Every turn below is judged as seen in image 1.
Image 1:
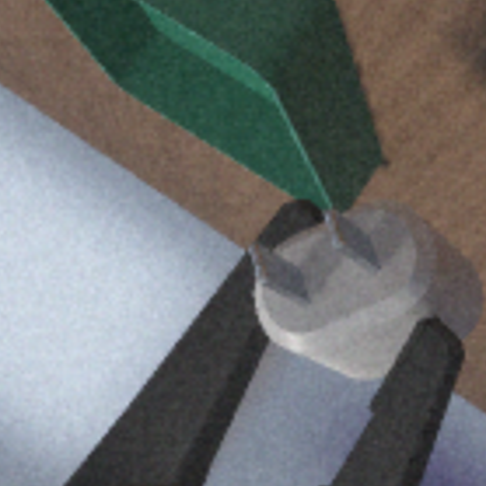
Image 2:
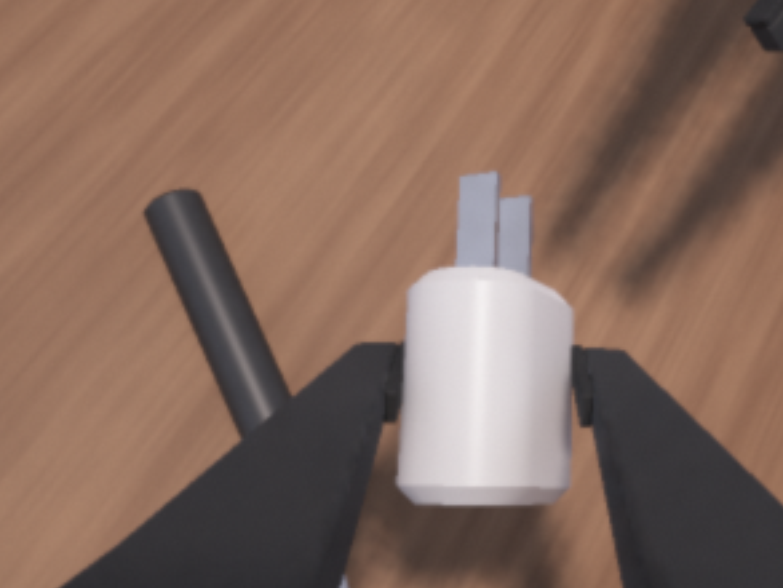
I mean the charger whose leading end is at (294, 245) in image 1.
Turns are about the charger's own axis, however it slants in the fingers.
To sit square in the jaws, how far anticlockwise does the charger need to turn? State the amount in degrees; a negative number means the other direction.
26.1

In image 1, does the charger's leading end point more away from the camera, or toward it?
Toward

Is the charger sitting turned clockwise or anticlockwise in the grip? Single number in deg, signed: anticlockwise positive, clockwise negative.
-26.1
